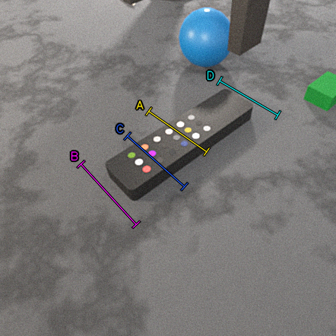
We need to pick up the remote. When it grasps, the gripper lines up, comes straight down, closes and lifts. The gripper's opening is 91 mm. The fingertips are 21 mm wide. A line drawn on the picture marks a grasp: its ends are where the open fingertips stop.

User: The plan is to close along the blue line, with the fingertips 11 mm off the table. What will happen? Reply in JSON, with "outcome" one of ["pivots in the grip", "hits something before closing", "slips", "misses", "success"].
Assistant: {"outcome": "success"}
